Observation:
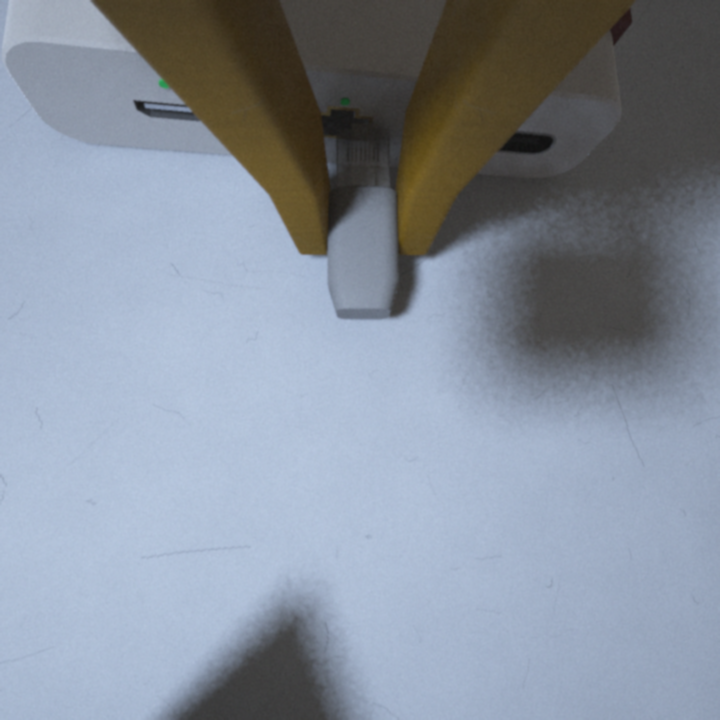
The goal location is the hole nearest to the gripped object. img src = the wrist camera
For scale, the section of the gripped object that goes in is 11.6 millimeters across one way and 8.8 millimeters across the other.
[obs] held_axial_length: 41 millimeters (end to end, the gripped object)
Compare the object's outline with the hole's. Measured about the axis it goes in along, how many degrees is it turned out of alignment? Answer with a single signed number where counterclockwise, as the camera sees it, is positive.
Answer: +9 degrees

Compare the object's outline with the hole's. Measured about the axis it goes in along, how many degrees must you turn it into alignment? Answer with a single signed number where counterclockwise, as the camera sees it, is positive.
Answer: -9 degrees

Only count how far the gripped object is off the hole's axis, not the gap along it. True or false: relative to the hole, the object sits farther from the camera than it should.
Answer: True

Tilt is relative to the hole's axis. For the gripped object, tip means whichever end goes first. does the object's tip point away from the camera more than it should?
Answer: no

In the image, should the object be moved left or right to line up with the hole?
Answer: Left
